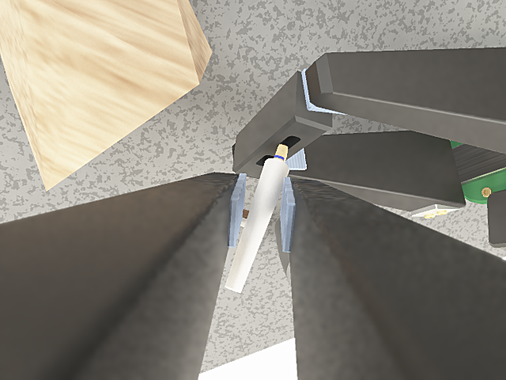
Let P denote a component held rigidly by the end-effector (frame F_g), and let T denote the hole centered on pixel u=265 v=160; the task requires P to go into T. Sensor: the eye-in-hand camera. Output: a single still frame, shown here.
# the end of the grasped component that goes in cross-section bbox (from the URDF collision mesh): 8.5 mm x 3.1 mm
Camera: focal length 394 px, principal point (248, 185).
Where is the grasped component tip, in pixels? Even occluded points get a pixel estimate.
(282, 150)
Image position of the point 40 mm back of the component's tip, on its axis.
(239, 270)
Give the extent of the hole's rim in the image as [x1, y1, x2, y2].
[255, 155, 276, 166]
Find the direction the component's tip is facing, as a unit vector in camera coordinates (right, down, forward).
[0.34, -0.89, 0.30]
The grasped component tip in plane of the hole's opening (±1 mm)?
yes
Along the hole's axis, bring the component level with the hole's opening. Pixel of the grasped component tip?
(283, 147)
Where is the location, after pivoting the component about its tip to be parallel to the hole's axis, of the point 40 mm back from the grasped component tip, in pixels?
(274, 278)
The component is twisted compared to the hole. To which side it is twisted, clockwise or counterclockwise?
Counterclockwise
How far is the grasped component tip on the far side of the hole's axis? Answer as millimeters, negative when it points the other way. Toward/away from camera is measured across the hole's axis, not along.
-10.9
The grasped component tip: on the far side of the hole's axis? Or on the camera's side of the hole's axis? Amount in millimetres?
camera's side, 10.9 mm
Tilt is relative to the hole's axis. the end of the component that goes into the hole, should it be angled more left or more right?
left
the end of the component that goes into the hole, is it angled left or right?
right
